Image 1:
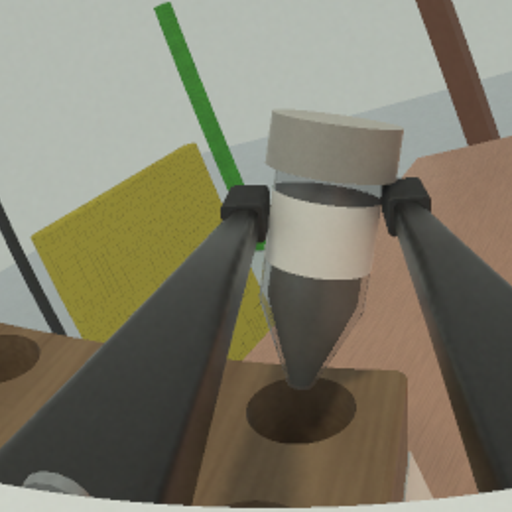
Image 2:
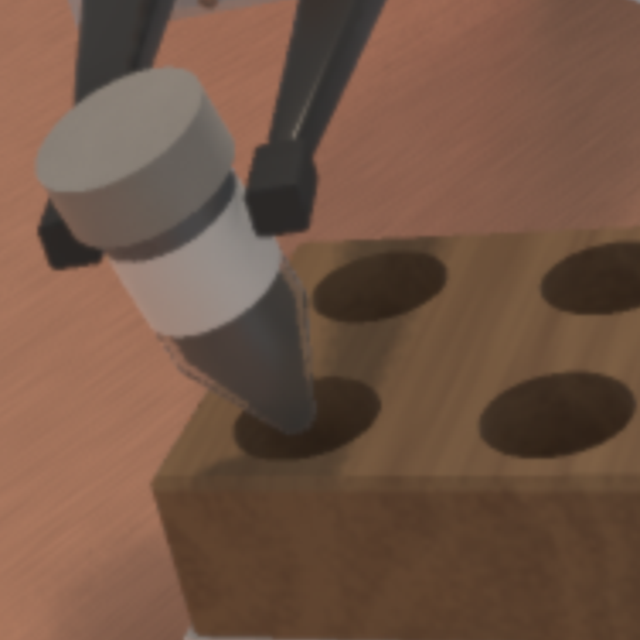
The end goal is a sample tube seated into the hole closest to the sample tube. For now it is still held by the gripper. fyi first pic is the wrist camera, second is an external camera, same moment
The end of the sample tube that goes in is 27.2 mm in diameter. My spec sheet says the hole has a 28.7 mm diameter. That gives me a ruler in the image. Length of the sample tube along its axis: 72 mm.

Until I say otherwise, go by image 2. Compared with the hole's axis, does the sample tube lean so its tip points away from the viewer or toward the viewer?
Away

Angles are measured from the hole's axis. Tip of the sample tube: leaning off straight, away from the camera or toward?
Away
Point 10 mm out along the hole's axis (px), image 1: (297, 379)
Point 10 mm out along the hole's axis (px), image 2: (294, 372)
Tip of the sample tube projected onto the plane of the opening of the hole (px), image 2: (302, 436)
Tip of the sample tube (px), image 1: (300, 384)

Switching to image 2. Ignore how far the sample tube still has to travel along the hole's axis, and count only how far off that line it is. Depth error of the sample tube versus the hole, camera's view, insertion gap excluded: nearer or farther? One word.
nearer

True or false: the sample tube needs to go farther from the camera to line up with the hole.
True

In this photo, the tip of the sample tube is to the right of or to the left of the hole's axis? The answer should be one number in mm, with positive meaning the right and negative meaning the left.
-1.7

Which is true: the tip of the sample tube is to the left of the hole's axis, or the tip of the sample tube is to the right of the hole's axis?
Left

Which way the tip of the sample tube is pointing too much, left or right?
It points too much to the right.

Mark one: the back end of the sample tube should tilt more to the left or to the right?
right
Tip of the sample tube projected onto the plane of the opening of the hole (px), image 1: (301, 393)
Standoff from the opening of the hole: 3.3 mm
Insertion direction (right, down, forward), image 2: [0.25, 0.89, 0.37]
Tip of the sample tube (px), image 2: (298, 421)
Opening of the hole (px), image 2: (306, 417)
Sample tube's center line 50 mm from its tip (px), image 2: (176, 223)
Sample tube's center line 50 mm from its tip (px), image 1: (325, 207)
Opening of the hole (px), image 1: (300, 408)
